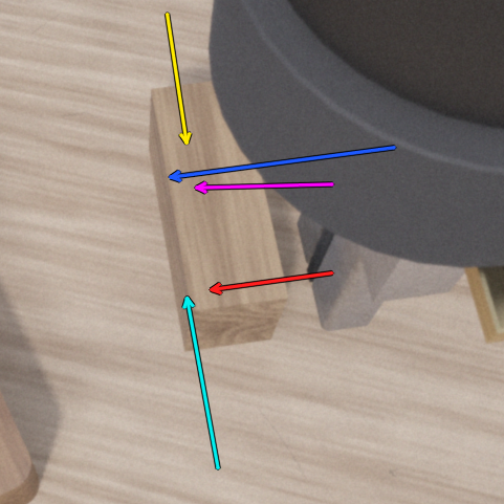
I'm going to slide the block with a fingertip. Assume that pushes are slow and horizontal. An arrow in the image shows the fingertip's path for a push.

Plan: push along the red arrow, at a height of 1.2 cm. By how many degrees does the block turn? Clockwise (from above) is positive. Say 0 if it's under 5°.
30
